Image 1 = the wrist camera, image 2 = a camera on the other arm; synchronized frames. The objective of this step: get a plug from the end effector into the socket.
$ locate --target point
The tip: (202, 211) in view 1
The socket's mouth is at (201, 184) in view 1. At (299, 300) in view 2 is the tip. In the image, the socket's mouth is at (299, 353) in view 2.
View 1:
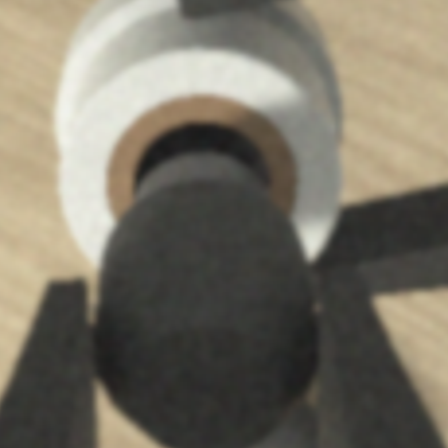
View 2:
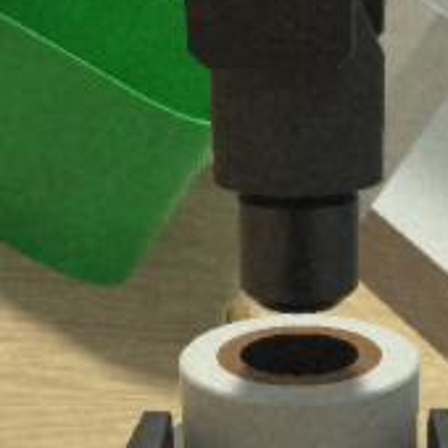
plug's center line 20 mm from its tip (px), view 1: (204, 308)
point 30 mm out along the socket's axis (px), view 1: (205, 329)
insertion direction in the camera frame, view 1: [-0.04, -0.51, 0.86]
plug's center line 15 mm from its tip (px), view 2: (298, 167)
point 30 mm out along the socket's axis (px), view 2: (297, 88)
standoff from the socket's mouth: 6 mm
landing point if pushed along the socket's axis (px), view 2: (299, 353)
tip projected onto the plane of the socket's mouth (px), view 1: (201, 184)

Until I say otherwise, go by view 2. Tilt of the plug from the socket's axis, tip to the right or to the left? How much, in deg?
0°
